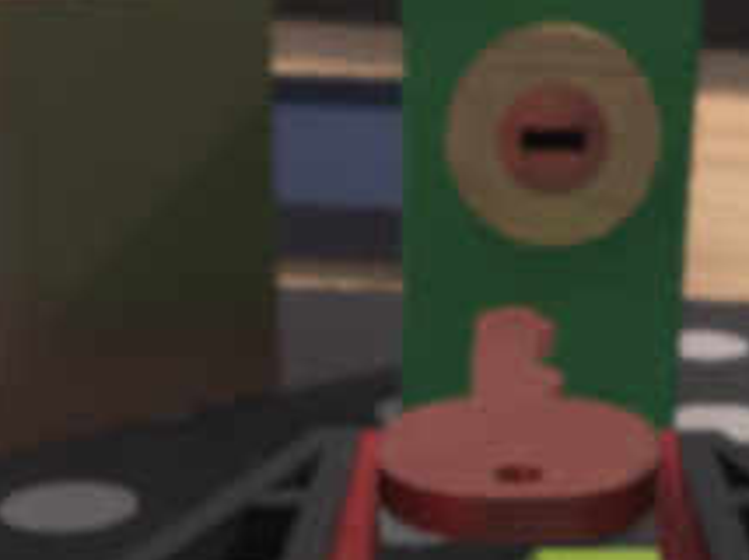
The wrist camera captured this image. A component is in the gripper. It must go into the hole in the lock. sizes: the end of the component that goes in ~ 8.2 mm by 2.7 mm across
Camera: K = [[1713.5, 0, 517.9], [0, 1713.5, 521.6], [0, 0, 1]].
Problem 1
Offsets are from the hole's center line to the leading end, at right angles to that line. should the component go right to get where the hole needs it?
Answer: yes
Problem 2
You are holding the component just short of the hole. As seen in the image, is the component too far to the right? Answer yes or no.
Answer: No
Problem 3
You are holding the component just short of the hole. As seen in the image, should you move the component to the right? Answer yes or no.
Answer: Yes
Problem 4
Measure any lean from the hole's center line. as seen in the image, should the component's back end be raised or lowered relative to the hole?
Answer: it should be raised.
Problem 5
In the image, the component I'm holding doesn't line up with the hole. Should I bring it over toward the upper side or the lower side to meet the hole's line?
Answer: upper
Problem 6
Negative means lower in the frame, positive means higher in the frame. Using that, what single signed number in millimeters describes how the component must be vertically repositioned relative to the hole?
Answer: +10.5 mm
